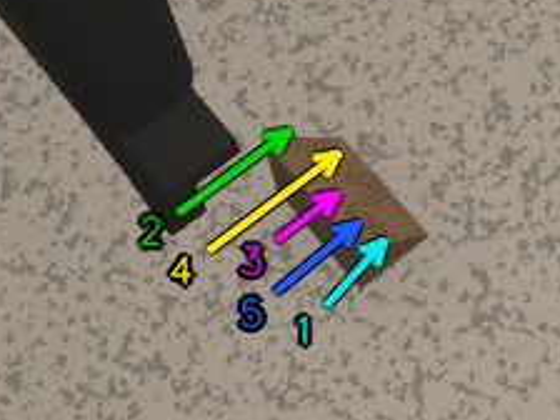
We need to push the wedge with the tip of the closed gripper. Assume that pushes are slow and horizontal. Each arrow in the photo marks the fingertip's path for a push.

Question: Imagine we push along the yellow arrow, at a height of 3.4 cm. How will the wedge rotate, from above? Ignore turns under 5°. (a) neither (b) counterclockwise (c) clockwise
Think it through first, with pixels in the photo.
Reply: The push goes from [210, 249] to [338, 153].
In the photo, it goes mostly right.
The center of mass is at [340, 206]. Projected to the push's height, it's at [338, 186].
The push's line passes above the center of mass.
Pushing right, above the center of mass, turns it clockwise.
Answer: c
